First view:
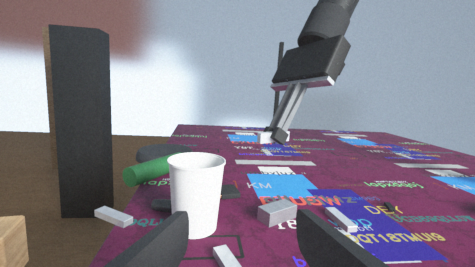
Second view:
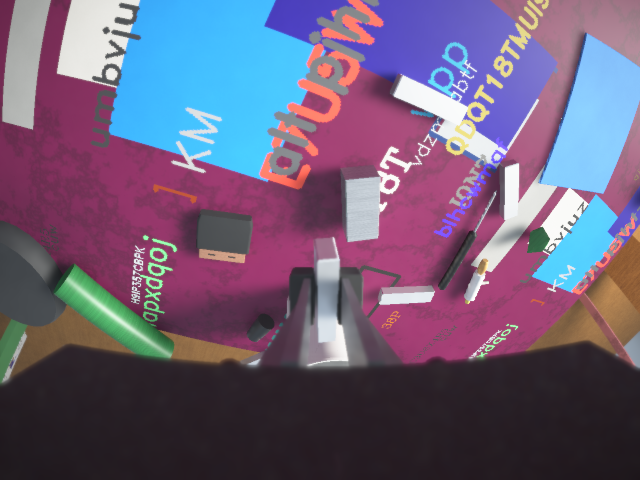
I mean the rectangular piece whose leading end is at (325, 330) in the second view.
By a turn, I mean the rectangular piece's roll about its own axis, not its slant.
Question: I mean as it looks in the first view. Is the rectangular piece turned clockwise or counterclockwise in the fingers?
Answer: Clockwise

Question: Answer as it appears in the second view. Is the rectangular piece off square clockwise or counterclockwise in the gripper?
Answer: Counterclockwise
